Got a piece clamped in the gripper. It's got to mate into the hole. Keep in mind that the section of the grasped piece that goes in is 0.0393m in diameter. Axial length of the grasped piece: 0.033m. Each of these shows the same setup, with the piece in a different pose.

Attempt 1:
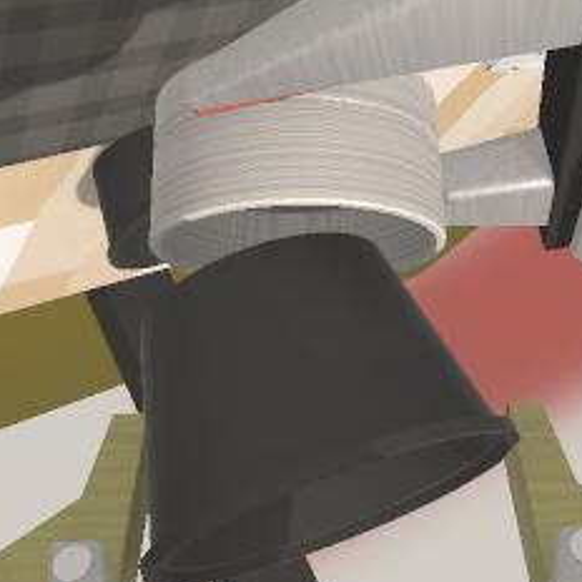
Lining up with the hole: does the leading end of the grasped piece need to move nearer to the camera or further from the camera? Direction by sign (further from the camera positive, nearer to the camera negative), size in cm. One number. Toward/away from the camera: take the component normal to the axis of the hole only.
-0.4
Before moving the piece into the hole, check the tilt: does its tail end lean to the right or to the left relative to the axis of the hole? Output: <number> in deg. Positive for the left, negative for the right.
-18
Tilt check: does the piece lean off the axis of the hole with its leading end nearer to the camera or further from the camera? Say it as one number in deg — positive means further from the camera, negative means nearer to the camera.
11
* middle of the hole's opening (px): [298, 250]
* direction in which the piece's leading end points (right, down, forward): [-0.34, -0.82, 0.47]

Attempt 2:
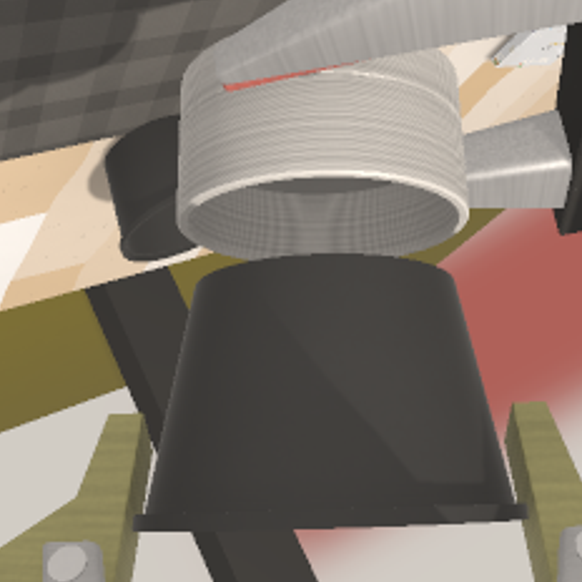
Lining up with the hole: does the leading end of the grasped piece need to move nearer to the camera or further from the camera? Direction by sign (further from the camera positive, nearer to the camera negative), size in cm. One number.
0.0
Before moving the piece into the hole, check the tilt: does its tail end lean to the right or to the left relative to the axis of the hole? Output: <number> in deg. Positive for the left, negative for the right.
0
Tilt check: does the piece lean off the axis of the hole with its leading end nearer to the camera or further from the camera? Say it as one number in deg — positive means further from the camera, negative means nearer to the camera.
0
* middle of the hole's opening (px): [323, 226]
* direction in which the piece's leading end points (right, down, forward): [-0.03, -0.94, 0.34]

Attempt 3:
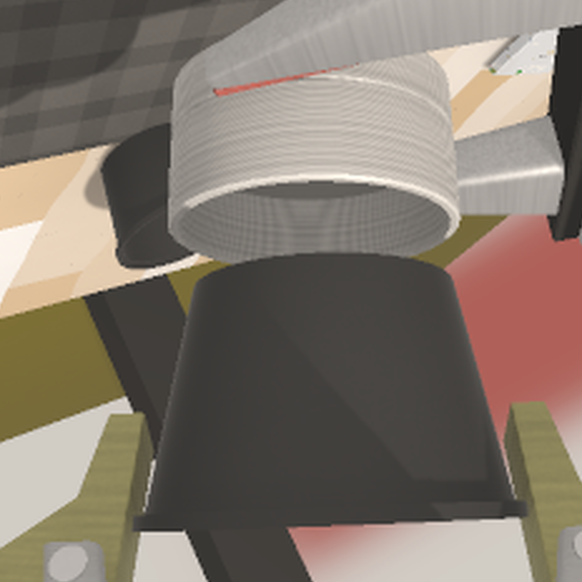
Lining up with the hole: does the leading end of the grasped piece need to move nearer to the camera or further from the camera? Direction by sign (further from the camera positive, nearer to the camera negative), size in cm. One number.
0.0
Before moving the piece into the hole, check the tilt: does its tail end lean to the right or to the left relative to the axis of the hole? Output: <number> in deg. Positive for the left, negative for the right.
0
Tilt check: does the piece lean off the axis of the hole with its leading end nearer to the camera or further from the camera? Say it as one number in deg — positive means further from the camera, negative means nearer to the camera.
0
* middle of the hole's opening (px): [314, 231]
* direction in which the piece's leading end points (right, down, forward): [-0.04, -0.94, 0.35]

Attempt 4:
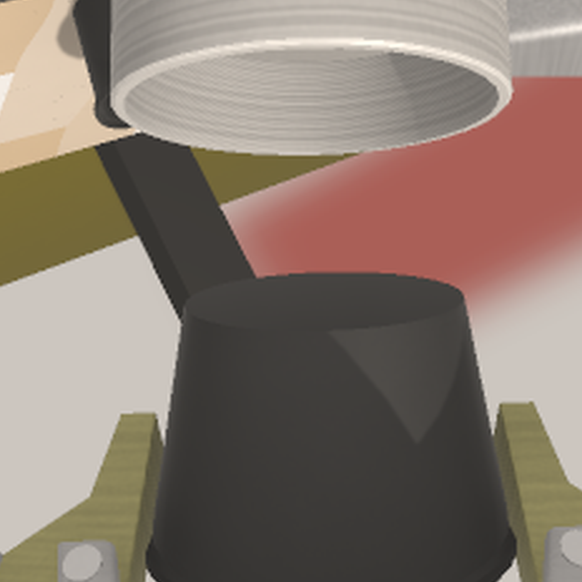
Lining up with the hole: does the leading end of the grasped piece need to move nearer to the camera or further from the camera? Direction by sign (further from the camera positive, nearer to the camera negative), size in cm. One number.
-2.6
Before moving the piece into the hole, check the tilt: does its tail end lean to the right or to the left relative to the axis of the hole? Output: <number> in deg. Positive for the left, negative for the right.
0
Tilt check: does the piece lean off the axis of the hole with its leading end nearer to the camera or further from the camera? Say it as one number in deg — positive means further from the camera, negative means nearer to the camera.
-15
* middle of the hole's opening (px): [312, 112]
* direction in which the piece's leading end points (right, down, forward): [-0.03, -0.99, -0.10]

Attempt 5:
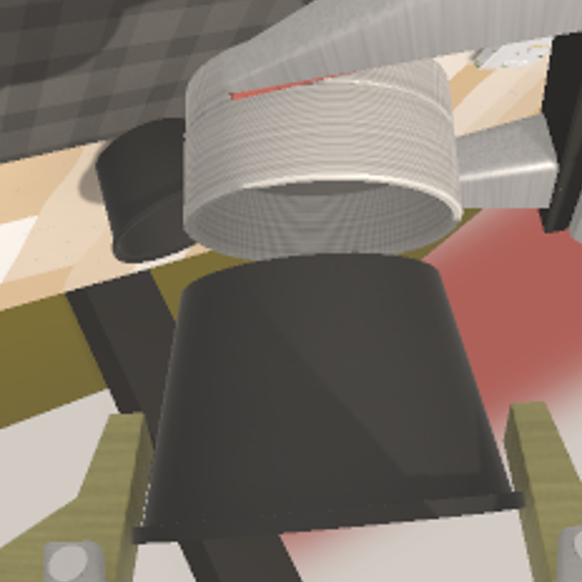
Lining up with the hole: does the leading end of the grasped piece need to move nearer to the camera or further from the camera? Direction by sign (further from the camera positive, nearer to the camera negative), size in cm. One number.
0.6
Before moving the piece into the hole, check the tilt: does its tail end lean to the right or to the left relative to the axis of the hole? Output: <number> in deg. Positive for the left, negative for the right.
-2
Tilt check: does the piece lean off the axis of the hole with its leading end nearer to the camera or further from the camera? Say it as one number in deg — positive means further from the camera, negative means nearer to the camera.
0
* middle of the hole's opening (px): [323, 227]
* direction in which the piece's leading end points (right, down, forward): [-0.09, -0.94, 0.33]

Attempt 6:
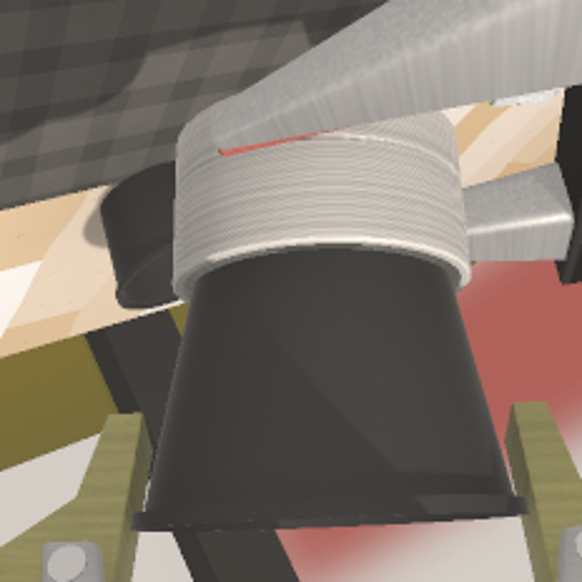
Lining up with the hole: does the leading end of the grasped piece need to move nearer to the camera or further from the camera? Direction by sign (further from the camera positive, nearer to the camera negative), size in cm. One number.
0.0
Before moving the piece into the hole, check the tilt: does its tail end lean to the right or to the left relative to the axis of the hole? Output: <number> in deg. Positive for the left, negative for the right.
0
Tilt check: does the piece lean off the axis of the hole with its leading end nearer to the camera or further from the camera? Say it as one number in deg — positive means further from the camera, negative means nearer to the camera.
0
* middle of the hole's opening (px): [322, 289]
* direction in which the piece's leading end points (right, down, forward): [-0.04, -0.93, 0.38]
